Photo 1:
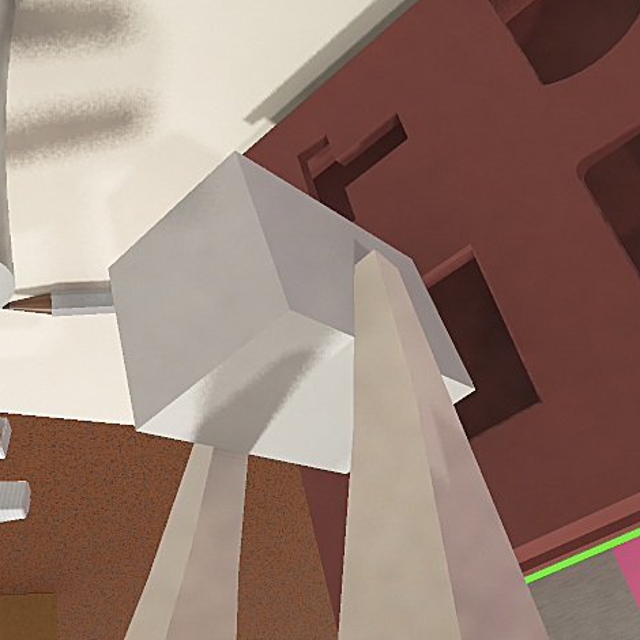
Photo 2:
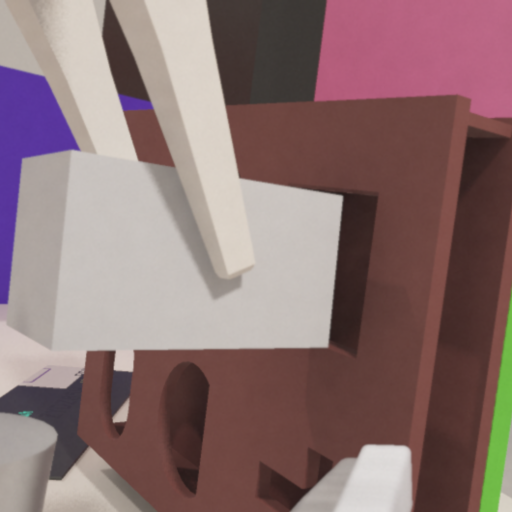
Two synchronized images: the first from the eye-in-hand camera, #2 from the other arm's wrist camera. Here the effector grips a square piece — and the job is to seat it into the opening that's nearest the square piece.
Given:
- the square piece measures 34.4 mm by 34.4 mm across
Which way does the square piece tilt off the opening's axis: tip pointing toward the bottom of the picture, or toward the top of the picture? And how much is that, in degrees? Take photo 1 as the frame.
Down, 1°
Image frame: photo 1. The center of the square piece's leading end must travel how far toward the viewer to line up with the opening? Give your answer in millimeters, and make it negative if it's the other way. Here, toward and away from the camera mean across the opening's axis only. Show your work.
Photo 1: tip at (379, 364), opening at (429, 363)
Photo 2: tip at (295, 266), opening at (319, 264)
Let g be the gap along the axis, d the offset away from photo 1's camera, and s the offset downward in photo 1
s ≈ 4.2 mm
In photo 1 it looks 9.8 mm out along the axis: 0.58 g + 0.81 d - 0.02 s = 9.8
In photo 2 it looks 5.8 mm out along the axis: 0.82 g - 0.35 d - 0.45 s = 5.8
Solving: g = 11.2 mm, d = 4.2 mm
Answer: 4.2
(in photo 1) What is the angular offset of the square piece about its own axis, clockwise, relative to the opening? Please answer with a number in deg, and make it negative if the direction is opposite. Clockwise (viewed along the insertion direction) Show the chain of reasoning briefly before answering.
Across its tip, its midline runs from (322, 404) to (441, 320)
Matched to the opening, that would run from (320, 400) to (443, 324)
So it's rolled about 4° anticlockwise
Answer: -4
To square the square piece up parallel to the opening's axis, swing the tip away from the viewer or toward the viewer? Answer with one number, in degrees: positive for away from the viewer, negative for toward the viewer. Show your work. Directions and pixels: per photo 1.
Tip at (379, 364)
50 mm back along its center line: (212, 296)
If it were straight, that would be at (206, 298)
The difference has a component of 4.5 px toward the viewer
At about 3.61 px/mm, that's 4.5 / 3.61 = 1.2 mm
Its rear end leans asin(1.2 / 50) = 1° that way, so its tip points away from the viewer
Answer: -1
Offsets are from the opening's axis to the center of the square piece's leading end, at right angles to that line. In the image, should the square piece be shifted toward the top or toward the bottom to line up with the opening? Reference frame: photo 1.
Toward the top
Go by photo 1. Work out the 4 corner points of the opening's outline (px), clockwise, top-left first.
(342, 333), (469, 248), (538, 400), (387, 482)
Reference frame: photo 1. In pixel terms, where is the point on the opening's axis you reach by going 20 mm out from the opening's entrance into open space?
(376, 341)
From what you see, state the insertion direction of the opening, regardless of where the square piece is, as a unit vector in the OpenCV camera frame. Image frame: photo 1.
[0.63, 0.31, 0.71]
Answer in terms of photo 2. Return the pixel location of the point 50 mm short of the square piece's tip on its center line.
(69, 248)
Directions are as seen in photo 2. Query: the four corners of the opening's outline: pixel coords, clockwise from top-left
(288, 185), (376, 195), (354, 355), (271, 323)
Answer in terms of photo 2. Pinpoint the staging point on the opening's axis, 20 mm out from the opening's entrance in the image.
(250, 259)
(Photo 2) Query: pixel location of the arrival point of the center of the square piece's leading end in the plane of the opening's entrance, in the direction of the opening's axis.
(332, 268)
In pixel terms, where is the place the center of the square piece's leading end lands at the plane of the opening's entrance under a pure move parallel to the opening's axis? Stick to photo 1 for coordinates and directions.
(408, 374)
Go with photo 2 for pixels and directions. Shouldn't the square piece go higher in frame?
Yes
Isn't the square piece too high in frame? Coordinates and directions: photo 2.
No
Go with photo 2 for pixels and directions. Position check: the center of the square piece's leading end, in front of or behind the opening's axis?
In front
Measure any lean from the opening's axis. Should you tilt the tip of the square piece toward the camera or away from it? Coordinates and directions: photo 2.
away
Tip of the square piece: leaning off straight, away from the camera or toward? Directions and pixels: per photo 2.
Toward
